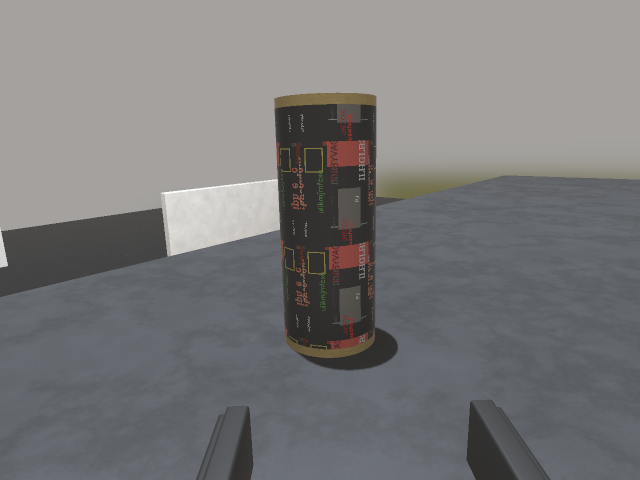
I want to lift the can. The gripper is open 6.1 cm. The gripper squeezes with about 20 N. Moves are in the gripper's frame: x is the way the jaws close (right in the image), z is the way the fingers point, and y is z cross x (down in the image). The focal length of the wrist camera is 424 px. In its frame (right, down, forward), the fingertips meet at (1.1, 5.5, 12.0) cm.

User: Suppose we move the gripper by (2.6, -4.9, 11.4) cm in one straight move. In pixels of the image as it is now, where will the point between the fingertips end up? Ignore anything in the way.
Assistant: (388, 201)

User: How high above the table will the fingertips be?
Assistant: 8.1 cm

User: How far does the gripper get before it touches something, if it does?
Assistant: About 11.4 cm

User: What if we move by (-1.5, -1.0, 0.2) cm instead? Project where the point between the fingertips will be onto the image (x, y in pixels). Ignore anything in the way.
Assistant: (305, 400)

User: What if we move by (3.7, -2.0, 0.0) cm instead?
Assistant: (494, 367)

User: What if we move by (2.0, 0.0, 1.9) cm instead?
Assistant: (416, 393)

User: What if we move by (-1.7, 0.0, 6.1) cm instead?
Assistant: (306, 337)

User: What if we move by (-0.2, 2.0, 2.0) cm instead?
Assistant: (348, 444)
